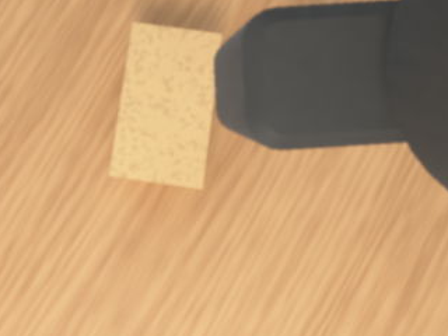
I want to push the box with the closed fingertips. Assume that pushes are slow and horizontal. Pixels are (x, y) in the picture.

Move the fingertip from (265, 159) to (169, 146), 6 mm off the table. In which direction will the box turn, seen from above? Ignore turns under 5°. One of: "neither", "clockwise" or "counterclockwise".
clockwise
